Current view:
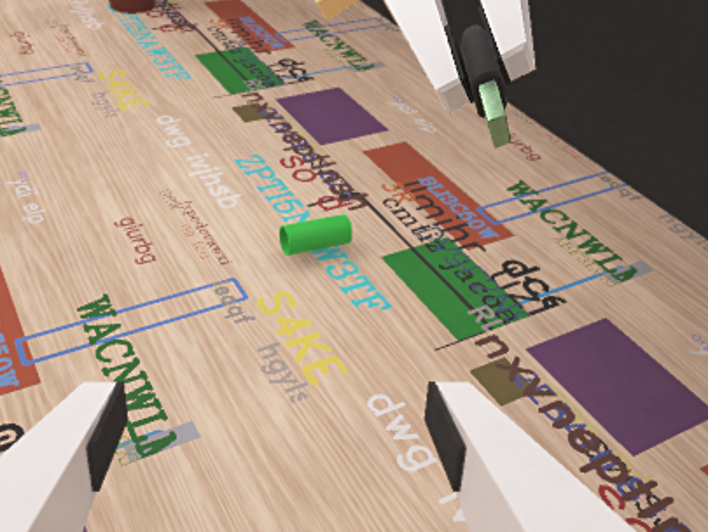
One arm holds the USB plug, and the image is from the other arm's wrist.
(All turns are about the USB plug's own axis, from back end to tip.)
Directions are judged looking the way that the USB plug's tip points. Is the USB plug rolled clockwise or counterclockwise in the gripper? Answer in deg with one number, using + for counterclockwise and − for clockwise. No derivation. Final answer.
7.4
